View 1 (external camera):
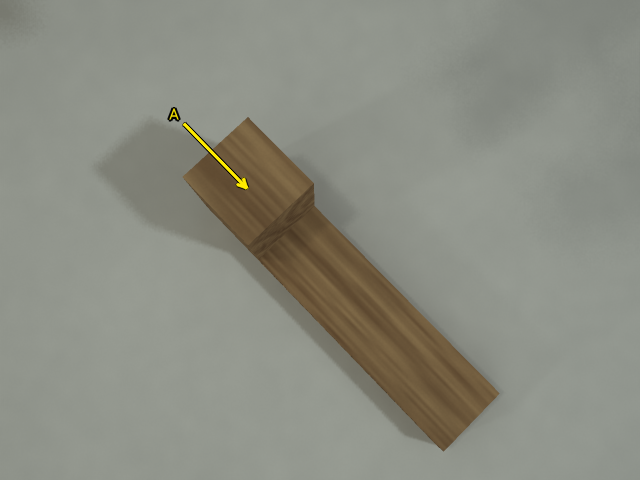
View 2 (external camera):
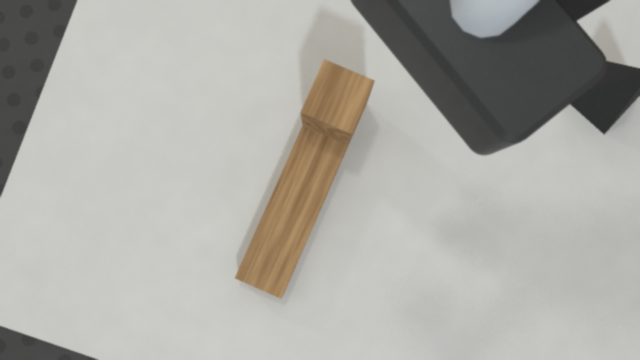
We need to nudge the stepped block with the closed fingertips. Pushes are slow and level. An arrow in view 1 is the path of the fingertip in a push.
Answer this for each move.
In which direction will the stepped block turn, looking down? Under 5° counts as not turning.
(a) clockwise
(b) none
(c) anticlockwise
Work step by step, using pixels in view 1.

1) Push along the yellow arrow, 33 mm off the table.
Center of mass: (313, 259)
Path: (184, 124) to (246, 187)
The line of the push goes through the center of mass.
That leaves almost no lever to turn it.
Answer: b
